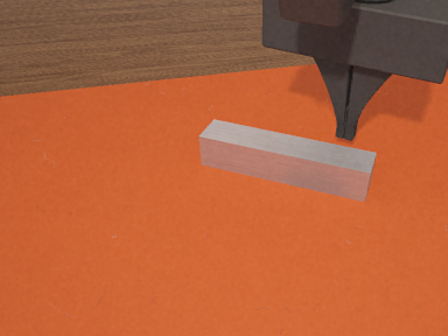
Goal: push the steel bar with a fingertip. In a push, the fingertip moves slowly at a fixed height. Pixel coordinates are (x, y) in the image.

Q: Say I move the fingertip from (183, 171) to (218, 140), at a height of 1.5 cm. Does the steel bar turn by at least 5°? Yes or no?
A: Yes
